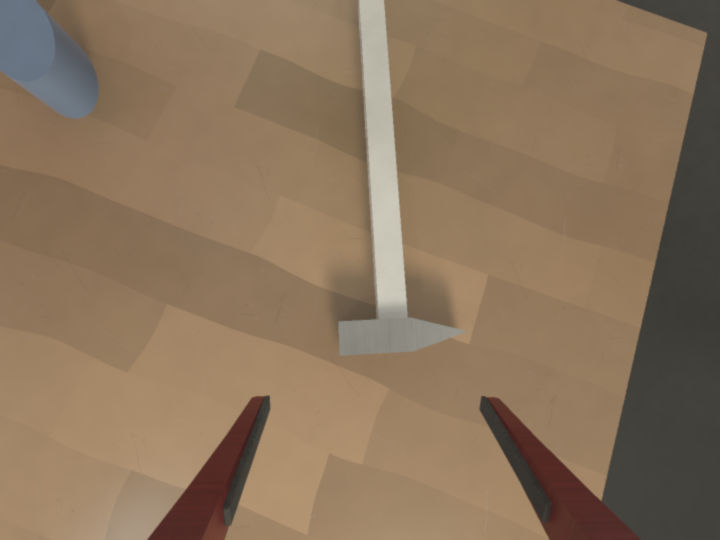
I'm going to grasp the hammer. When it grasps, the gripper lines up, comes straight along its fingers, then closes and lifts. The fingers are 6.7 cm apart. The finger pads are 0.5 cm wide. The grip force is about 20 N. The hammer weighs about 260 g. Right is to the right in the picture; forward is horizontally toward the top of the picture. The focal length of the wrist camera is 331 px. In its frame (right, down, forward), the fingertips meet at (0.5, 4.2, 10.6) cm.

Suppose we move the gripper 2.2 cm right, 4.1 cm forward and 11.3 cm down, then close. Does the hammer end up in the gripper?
Yes

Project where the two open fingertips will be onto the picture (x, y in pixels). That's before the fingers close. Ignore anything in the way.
(343, 299) and (442, 300)

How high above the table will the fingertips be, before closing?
0.9 cm

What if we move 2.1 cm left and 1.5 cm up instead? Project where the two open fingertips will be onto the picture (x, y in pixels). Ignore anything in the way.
(178, 415) and (425, 415)

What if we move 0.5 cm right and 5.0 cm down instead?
(304, 377) and (447, 378)

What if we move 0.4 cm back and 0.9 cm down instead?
(277, 406) and (470, 407)

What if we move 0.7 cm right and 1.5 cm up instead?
(285, 414) and (527, 414)

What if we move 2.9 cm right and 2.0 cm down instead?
(360, 388) and (534, 389)

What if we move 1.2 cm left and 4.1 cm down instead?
(265, 380) and (417, 380)

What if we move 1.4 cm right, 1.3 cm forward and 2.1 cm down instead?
(321, 353) and (492, 355)

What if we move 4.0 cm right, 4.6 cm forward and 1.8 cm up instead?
(403, 248) and (627, 253)
